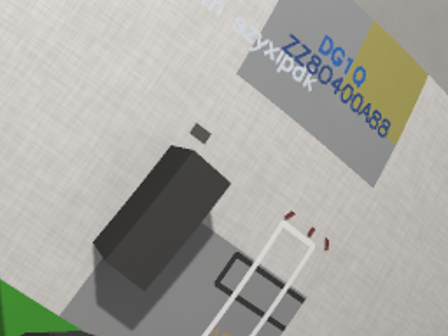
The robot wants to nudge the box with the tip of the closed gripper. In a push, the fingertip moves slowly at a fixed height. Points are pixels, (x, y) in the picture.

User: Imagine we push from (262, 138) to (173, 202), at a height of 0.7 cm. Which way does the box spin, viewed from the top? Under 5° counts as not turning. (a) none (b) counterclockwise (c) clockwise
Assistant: a
